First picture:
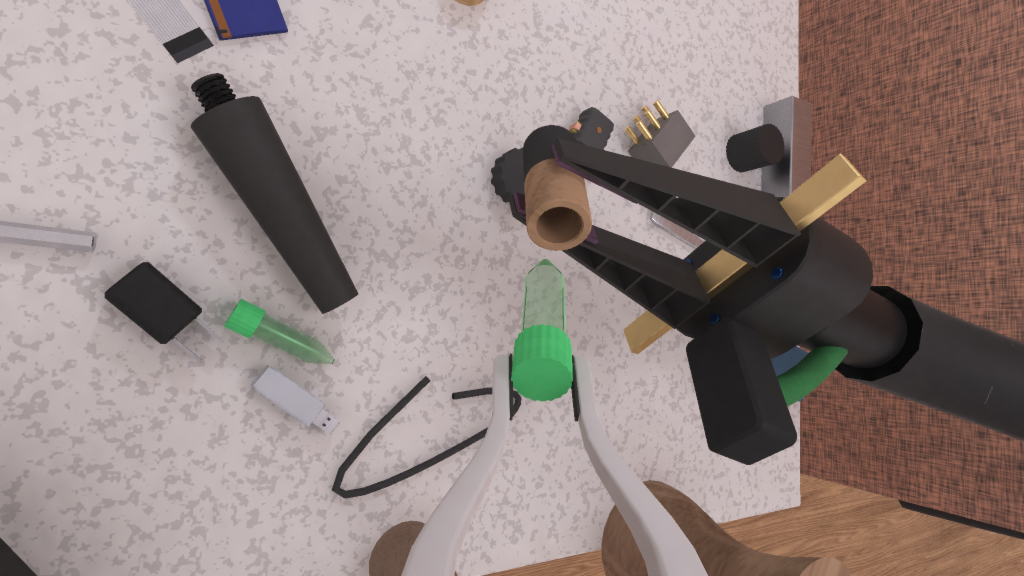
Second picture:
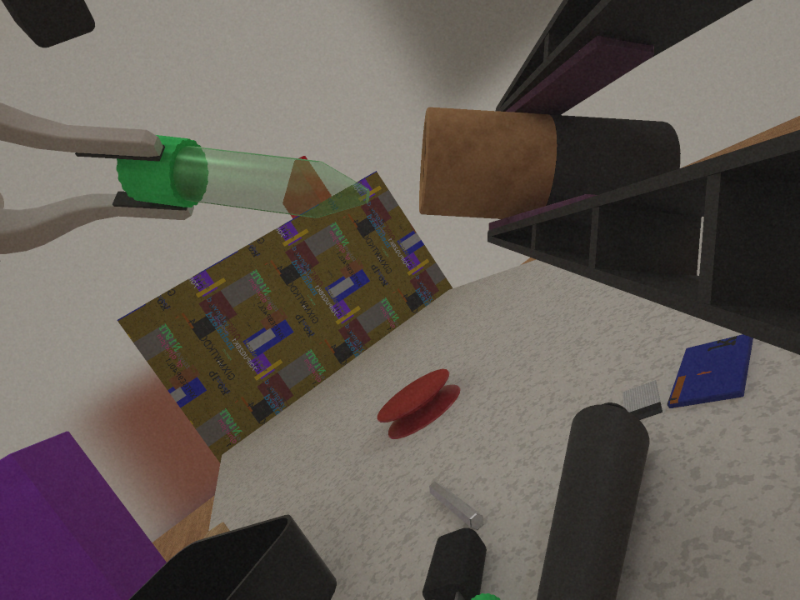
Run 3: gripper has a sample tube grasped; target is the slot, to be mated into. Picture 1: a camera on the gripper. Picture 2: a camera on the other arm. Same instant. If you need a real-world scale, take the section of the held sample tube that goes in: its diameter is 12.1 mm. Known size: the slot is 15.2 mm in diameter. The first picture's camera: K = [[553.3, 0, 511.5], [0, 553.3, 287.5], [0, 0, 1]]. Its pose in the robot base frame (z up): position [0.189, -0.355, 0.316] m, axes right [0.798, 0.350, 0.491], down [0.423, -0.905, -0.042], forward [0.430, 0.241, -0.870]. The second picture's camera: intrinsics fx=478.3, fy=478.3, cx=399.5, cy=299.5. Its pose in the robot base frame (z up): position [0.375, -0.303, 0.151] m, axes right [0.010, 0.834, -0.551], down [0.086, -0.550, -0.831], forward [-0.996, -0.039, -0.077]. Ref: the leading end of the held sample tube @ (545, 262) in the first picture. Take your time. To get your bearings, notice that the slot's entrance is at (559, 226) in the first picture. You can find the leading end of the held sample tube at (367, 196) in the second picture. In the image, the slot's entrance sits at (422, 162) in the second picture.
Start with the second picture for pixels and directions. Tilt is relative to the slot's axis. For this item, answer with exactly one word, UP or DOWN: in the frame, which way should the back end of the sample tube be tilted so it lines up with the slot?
DOWN
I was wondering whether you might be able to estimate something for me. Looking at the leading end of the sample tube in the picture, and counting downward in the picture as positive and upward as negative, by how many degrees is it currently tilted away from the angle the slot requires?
+3°
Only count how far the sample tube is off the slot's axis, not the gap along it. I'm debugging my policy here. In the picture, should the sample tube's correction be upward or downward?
Upward
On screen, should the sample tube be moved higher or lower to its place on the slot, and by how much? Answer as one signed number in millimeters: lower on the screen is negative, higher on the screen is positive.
+7.6 mm
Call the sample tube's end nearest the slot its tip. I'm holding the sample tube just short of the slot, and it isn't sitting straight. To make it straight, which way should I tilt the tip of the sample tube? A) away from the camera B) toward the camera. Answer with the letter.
A
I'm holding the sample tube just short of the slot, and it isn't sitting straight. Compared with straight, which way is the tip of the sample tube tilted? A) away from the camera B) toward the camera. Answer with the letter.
B
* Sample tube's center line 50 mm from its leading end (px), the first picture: (542, 369)
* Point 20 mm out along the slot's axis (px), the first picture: (564, 267)
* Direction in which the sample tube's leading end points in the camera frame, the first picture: [0.07, -0.57, 0.82]
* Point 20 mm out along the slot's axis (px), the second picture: (328, 156)
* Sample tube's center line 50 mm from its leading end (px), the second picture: (155, 169)
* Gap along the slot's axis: 11.3 mm
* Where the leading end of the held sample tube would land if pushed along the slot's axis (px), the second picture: (420, 199)
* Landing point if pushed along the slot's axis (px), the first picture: (543, 240)
